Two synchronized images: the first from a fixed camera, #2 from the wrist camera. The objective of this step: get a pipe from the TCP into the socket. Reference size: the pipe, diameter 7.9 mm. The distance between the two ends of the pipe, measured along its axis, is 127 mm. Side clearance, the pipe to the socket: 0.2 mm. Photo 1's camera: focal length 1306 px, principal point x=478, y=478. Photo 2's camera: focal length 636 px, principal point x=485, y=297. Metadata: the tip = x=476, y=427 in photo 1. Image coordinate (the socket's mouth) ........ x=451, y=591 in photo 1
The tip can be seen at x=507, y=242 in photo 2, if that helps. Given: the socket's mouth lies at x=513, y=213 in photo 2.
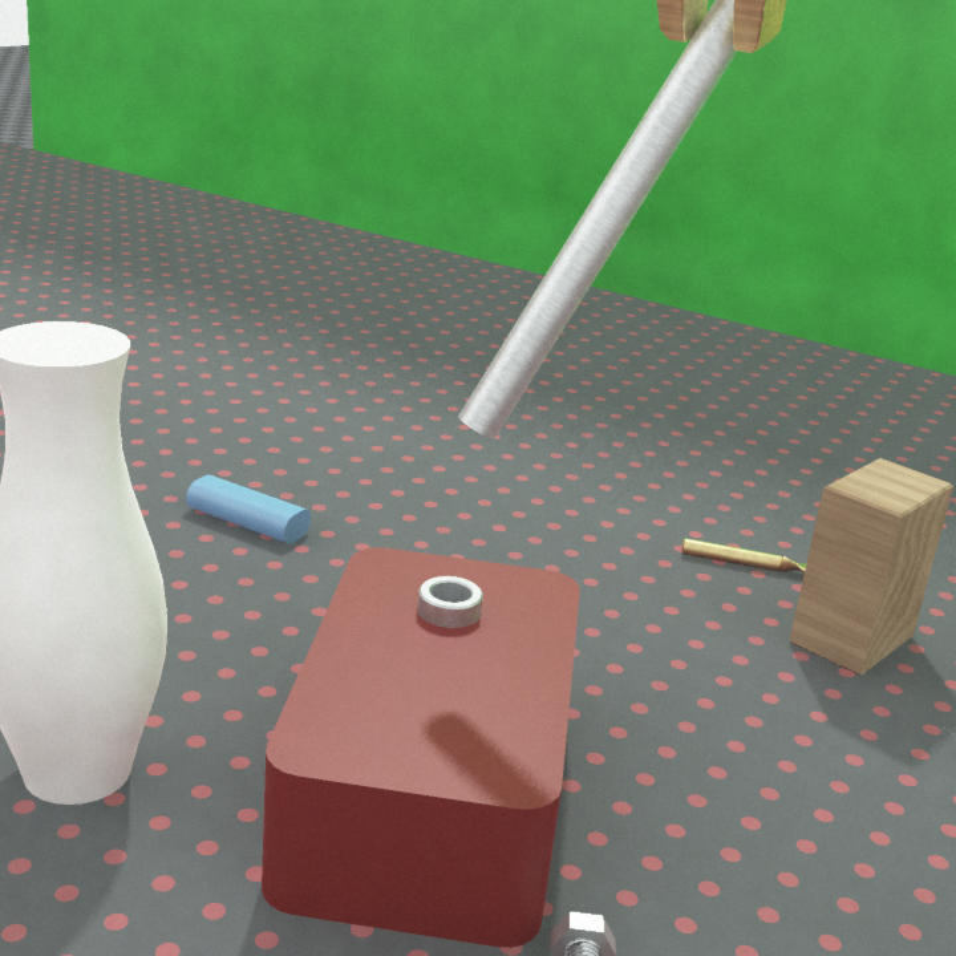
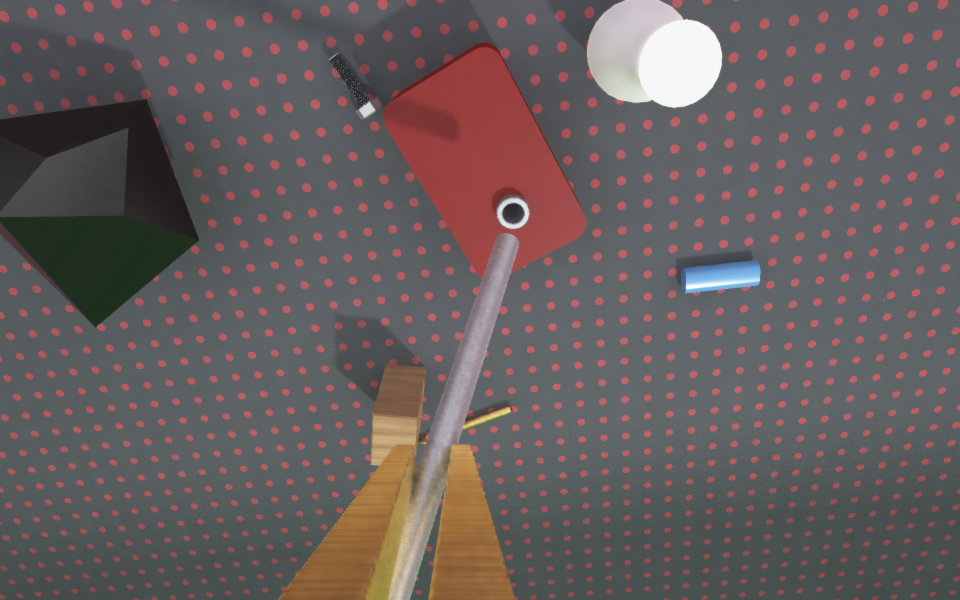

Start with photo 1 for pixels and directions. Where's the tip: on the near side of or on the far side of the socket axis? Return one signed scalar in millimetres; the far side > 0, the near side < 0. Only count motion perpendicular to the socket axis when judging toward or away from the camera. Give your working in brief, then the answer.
Photo 1: tip at x=476, y=427, socket at x=451, y=591
Photo 2: tip at x=507, y=242, socket at x=513, y=213
Let g be the gap along the axis, d the offset away from photo 1's camera, and s the offset to the right in photo 1
s ≈ 1.8 mm
In photo 1 it looks 30.3 mm out along the axis: 0.87 g + 0.49 d = 30.3
In photo 2 it looks 8.9 mm out along the axis: 0.3 g + 0.85 d + 0.42 s = 8.9
Solving: g = 36.7 mm, d = -3.4 mm
Final answer: -3.4
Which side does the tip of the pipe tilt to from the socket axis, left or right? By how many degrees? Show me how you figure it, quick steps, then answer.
Tip at x=476, y=427
50 mm back along its center line: x=623, y=190
If it were straight, that would be at x=503, y=154
The difference has a component of 126.4 px right
At about 5.78 px/mm, that's 126.4 / 5.78 = 21.9 mm
Its rear end leans asin(21.9 / 50) = 26° that way, so its tip points left
Final answer: Left, 26°
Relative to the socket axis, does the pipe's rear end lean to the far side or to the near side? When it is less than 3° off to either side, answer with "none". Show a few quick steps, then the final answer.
If it were straight, the pipe would be seen about 68° from end-on
It's seen about 82° from end-on
Its rear end leans 82 - 68 = 14° to the far side, so its tip points to the near side
Final answer: Far side
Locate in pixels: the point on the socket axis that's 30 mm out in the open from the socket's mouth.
x=464, y=452
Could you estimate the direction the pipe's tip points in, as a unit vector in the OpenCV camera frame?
[-0.52, 0.83, 0.18]
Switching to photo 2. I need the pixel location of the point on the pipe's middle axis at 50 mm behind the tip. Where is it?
x=467, y=364
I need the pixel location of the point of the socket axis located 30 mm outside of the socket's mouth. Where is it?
x=516, y=240
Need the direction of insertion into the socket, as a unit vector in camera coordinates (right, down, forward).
[0.00, -0.42, 0.91]
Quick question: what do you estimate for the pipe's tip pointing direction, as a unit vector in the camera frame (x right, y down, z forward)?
[0.25, -0.74, 0.62]
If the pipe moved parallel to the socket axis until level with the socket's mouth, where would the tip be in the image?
x=504, y=209
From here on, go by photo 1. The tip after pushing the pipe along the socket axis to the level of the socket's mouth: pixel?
x=459, y=600
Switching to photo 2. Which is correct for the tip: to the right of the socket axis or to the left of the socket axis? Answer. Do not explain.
Left
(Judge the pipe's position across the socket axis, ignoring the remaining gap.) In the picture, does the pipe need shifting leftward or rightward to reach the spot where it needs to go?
It needs shifting rightward.
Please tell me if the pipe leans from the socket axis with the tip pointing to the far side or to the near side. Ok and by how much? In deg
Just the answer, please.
Near side, 23°
